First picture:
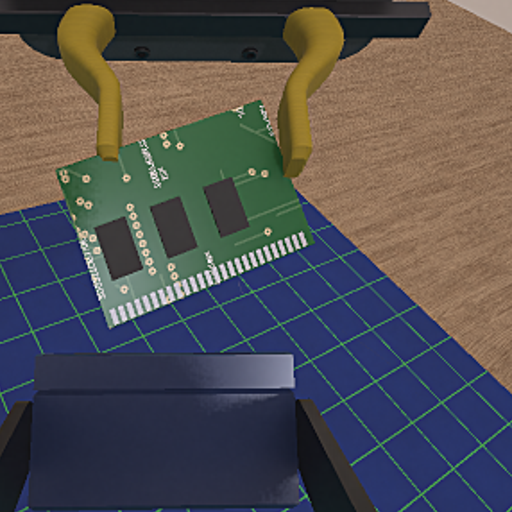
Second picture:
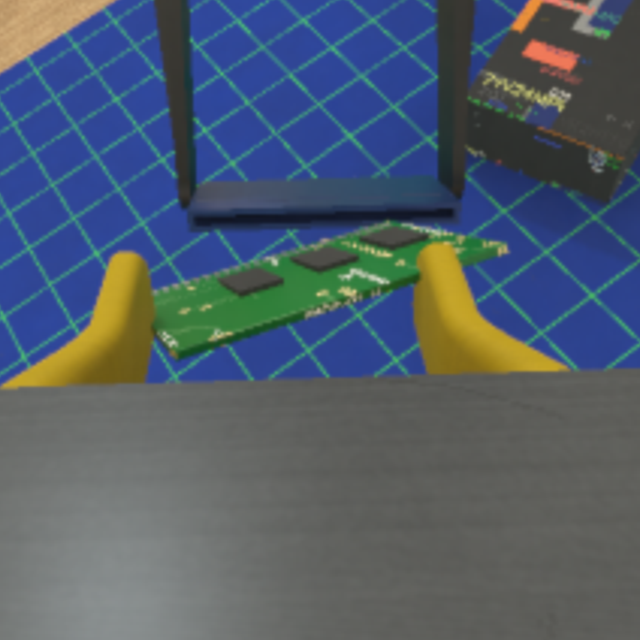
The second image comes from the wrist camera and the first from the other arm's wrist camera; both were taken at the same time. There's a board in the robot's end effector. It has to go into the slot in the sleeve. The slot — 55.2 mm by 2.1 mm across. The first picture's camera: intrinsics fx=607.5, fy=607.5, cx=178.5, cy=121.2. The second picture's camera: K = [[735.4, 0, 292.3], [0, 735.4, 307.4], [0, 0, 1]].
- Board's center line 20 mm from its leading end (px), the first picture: (188, 205)
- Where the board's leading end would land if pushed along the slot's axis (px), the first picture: (217, 351)
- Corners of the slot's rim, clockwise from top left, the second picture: (194, 216), (453, 208), (453, 218), (195, 226)
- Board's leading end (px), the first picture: (216, 284)
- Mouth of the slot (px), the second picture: (324, 217)
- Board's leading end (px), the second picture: (266, 261)
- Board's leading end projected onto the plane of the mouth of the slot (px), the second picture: (266, 239)
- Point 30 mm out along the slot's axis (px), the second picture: (336, 259)
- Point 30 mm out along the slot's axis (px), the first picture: (164, 221)

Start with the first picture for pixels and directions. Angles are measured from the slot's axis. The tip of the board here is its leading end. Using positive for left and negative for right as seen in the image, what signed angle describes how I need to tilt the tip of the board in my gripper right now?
19°

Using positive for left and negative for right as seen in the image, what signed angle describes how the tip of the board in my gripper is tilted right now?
-19°
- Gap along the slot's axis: 15 mm

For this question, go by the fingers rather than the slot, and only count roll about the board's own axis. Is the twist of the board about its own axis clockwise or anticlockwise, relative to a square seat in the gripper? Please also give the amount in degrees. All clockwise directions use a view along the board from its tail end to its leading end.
11 deg anticlockwise
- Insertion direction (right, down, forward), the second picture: [-0.03, -0.36, 0.93]

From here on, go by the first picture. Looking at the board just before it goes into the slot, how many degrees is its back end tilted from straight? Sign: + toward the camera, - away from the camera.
+9°

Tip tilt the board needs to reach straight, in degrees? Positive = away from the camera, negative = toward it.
-9°
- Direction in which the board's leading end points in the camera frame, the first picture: [0.34, 0.94, -0.08]

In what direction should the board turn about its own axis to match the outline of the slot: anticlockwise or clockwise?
Clockwise

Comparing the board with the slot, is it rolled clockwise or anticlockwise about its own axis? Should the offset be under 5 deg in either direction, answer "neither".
Anticlockwise

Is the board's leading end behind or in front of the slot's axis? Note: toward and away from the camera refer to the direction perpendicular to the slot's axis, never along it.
Behind

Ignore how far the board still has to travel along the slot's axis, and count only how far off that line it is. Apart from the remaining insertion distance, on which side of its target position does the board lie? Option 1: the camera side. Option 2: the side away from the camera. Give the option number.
2
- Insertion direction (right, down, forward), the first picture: [0.00, 0.97, -0.24]
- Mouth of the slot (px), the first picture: (164, 353)
